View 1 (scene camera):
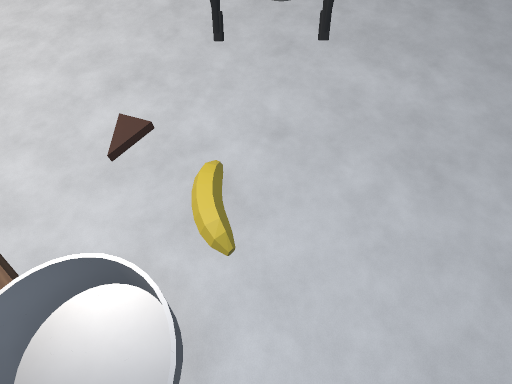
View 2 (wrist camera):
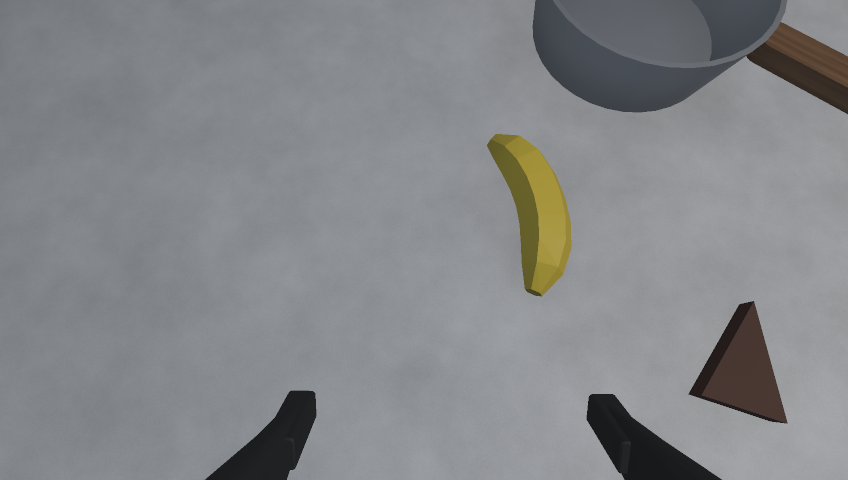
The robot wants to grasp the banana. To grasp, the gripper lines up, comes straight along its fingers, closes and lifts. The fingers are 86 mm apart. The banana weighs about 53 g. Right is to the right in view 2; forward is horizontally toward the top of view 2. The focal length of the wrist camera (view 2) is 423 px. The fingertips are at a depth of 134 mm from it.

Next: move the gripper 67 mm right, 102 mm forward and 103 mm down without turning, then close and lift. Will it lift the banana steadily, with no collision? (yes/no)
yes

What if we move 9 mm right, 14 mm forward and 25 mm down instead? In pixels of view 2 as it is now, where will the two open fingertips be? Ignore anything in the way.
(358, 360) and (582, 363)

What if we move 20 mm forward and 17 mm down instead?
(331, 344) and (563, 347)

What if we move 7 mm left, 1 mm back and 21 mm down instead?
(311, 403) and (547, 405)
